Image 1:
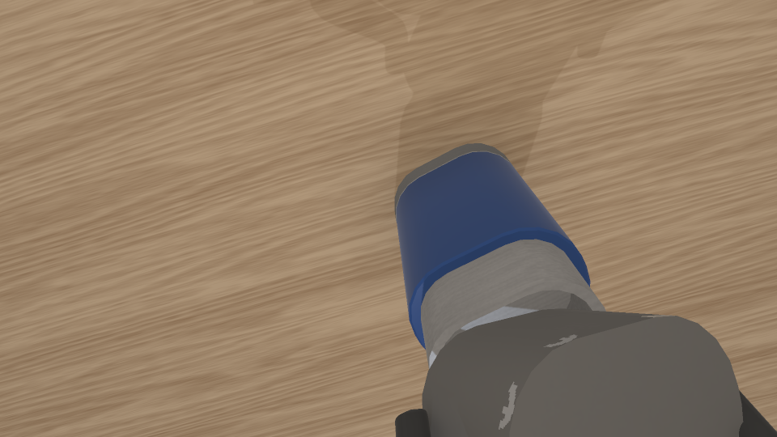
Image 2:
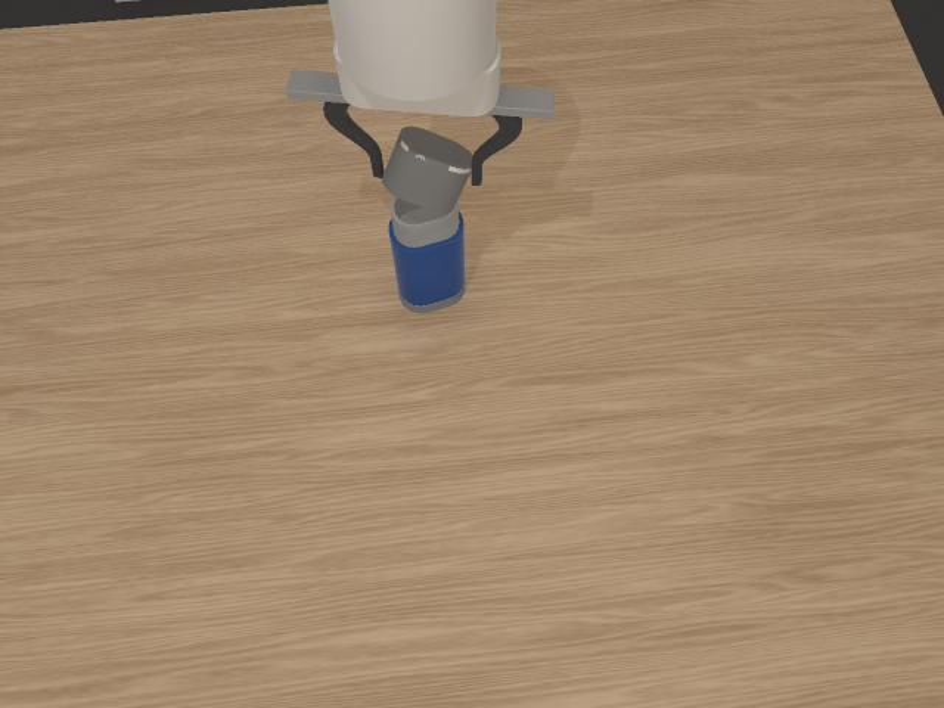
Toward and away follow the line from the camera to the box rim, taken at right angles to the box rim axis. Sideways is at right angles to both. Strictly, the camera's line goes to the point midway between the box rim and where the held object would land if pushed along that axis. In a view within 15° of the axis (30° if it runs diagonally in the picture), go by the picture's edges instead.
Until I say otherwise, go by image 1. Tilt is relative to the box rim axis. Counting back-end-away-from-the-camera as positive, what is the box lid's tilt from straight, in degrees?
-19 degrees

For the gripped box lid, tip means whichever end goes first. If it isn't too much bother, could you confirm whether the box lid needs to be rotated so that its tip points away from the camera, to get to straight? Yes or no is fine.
No

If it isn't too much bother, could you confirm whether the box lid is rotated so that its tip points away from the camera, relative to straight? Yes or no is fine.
Yes

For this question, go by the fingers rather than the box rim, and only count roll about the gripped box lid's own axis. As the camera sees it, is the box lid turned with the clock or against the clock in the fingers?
against

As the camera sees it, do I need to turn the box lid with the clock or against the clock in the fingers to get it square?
with

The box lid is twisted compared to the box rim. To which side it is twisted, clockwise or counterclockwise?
Clockwise

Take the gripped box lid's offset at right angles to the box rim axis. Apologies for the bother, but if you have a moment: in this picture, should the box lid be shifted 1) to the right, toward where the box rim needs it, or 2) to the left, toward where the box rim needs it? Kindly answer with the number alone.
1

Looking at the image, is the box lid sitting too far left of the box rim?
Yes

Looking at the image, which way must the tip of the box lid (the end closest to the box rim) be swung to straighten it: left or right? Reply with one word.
right

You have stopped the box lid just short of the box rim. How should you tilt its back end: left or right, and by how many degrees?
Left, 28°

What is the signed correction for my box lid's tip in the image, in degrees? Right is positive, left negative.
28°
